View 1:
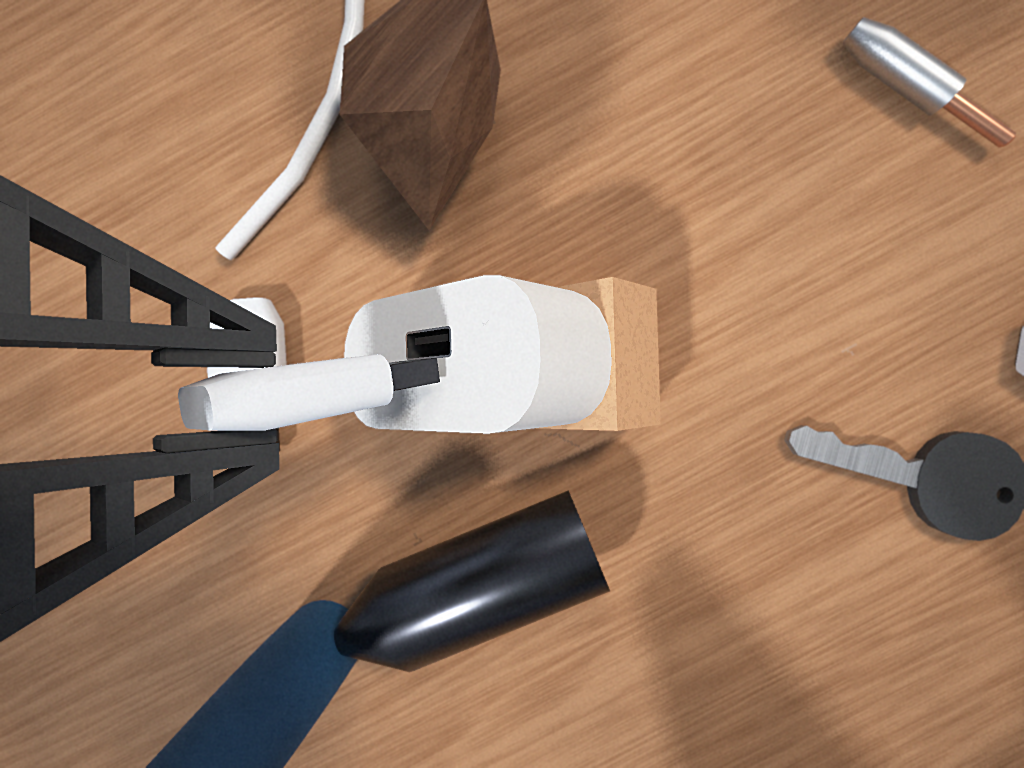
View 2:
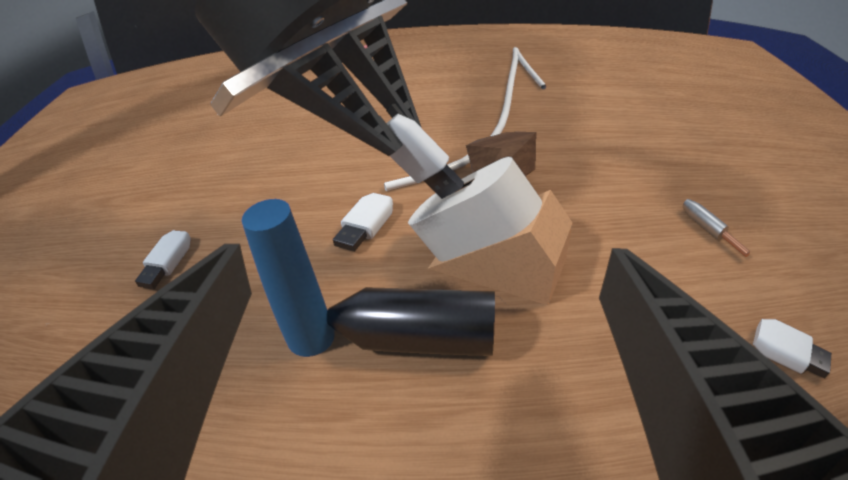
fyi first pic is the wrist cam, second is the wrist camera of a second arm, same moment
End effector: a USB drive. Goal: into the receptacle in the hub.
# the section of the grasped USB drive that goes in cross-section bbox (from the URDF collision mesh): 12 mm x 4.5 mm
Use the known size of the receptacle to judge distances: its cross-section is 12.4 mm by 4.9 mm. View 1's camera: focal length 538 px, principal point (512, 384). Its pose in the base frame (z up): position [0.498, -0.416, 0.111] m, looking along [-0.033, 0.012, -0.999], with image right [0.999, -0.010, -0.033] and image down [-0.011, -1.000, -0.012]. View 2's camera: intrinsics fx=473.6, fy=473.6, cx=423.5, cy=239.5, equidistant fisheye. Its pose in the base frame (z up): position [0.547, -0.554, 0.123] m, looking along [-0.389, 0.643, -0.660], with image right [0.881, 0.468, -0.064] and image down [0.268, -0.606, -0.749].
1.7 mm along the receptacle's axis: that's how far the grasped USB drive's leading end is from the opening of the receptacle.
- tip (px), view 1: (418, 371)
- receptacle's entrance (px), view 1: (427, 344)
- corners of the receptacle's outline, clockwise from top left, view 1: (407, 334), (449, 328), (450, 354), (407, 358)
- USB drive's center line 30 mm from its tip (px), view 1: (257, 397)
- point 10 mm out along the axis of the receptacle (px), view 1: (383, 341)
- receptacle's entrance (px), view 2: (461, 187)
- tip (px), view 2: (452, 191)
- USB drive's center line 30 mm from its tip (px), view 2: (401, 139)
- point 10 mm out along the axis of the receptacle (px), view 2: (447, 168)
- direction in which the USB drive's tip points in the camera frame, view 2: [0.68, 0.65, 0.34]
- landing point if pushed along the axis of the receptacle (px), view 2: (455, 194)
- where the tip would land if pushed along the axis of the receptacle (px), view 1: (425, 371)

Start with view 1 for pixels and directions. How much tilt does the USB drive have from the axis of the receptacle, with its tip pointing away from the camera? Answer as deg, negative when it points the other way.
-0.5

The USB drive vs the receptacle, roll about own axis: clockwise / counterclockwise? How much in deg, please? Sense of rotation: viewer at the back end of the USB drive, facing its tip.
0.0 degrees

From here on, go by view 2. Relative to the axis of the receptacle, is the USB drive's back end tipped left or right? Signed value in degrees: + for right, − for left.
-6.0

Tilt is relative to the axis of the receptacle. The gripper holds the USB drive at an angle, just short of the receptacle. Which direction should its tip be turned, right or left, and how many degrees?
Left, 6.0 degrees

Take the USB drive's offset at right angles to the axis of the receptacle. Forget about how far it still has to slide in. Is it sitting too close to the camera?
Yes

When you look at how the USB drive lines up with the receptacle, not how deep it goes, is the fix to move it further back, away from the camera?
Yes

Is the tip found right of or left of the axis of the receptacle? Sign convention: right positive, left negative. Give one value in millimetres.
-3.9

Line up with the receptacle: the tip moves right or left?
right
